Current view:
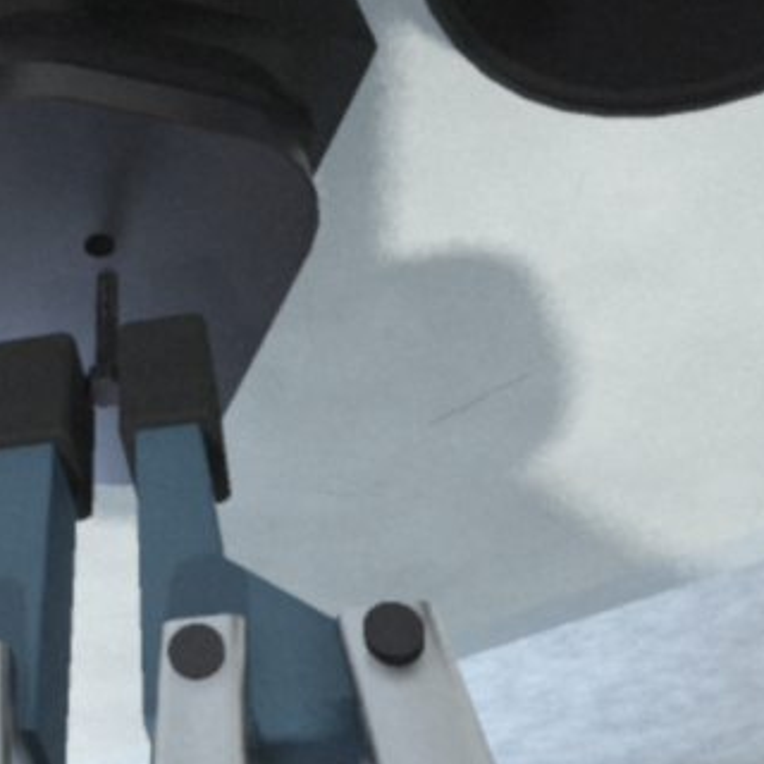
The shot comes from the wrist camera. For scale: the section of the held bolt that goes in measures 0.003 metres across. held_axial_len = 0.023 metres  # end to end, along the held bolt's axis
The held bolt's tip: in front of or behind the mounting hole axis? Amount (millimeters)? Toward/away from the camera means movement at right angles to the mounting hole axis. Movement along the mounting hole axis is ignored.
behind, 4.1 mm

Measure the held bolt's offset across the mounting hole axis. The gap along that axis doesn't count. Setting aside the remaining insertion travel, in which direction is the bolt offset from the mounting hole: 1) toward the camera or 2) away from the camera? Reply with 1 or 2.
2

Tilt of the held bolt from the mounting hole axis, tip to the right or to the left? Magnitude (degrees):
right, 1°

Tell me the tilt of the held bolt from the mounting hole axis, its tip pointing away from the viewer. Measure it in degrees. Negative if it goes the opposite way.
6

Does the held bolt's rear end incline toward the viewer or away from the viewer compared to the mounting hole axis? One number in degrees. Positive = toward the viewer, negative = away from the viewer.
6
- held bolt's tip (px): (107, 276)
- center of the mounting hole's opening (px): (99, 245)
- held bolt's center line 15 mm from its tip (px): (106, 348)
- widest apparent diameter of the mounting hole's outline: 32 px
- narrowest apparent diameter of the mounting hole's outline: 25 px
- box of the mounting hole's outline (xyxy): [83, 233, 115, 257]
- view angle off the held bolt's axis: 37°
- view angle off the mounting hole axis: 41°
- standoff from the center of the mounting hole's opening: 1.8 mm
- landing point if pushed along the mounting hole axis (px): (107, 267)
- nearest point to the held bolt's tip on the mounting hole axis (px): (99, 254)
